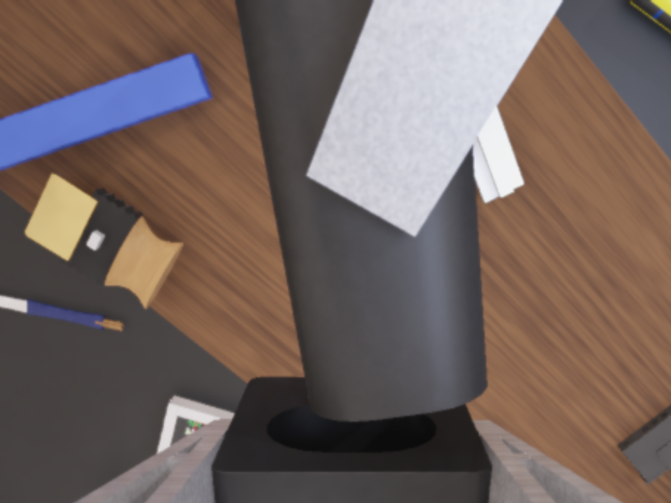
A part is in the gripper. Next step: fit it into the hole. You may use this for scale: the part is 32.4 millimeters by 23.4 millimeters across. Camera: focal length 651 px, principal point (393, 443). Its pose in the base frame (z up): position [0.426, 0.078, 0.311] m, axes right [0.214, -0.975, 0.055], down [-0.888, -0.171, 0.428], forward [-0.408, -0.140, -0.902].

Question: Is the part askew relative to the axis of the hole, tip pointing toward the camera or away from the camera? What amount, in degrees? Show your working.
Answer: If it were straight, the part would be seen about 70° from end-on
It's seen about 69° from end-on
Its tail end leans 70 - 69 = 1° toward the camera, so its tip points away from the camera
Answer: 1 deg away

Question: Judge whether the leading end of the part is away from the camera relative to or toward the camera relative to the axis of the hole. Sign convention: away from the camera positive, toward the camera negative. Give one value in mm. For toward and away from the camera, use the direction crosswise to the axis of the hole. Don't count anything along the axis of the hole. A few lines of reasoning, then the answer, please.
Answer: Tip at (398, 391), hole at (352, 426)
Gap along the axis ≈ 8.9 mm
Pushed straight in, it lands at (396, 436)
Its miss has a component of 9.8 px toward the camera
Scale that way ≈ 2.1 px/mm
Offset = 9.8 / 2.1 = 4.7 mm
Answer: -4.7

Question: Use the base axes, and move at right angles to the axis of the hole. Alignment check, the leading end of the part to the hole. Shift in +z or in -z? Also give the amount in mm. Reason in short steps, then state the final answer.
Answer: Move right ≈ -8.5 mm, along [0.19, -0.98, 0.04]
Move away from the camera ≈ 4.7 mm, along [-0.01, -0.04, -1.00]
z: -8.5 × 0.04 + 4.7 × -1.0 = -5.0 mm
Answer: 5.0 mm -z

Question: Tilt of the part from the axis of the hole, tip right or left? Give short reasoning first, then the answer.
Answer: Tip at (398, 391)
50 mm back along its center line: (359, 77)
If it were straight, that would be at (408, 75)
The difference has a component of 48.2 px left
At about 6.72 px/mm, that's 48.2 / 6.72 = 7.2 mm
Its tail end leans asin(7.2 / 50) = 8° that way, so its tip points right
Answer: right

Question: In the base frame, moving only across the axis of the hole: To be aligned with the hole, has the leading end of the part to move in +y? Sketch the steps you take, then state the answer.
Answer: Move right ≈ -8.5 mm, along [0.19, -0.98, 0.04]
Move away from the camera ≈ 4.7 mm, along [-0.01, -0.04, -1.00]
y: -8.5 × -0.98 + 4.7 × -0.04 = 8.1 mm
Answer: yes

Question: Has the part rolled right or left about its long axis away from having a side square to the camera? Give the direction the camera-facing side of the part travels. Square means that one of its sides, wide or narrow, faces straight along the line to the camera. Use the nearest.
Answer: right

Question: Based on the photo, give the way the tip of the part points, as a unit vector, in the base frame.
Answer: [-0.94, -0.33, 0.01]

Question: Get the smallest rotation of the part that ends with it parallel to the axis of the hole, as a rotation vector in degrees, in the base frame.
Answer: [0, 0, -8]
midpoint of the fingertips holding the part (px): (359, 198)
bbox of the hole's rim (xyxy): [266, 403, 436, 452]
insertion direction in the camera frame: [-0.03, 0.91, 0.42]
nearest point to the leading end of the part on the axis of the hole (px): (352, 382)
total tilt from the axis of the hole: 8 deg
